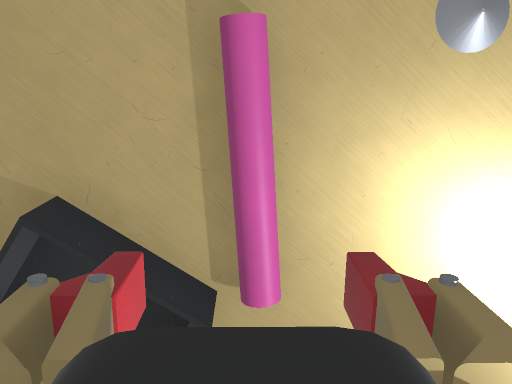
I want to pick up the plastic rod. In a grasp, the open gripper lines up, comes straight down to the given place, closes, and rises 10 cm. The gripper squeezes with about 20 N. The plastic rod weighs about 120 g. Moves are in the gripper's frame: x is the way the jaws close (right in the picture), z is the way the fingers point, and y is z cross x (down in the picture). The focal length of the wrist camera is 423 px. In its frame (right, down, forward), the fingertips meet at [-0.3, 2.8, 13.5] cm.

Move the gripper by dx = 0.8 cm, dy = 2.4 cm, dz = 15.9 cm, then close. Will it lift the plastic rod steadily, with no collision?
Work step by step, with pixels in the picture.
Open fingertips: [211, 211] and [302, 211]
Their height above the table: 1.5 cm
Way in: clear.
The fingers overlap it by 1.5 cm from their tips.
Width at the pads: 3.0 cm
Once gripped, the pads press on it about 5° from head-on.
Weight: about 120 g
Center of mass: [252, 168], 3.0 cm horizontally from the middle of where it's gripped
The pads can hold that.
Answer: Yes.

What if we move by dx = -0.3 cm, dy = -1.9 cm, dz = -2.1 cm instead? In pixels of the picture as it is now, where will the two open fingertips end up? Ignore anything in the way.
[110, 246] and [355, 246]

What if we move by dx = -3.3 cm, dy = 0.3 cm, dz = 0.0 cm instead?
[40, 287] and [242, 287]
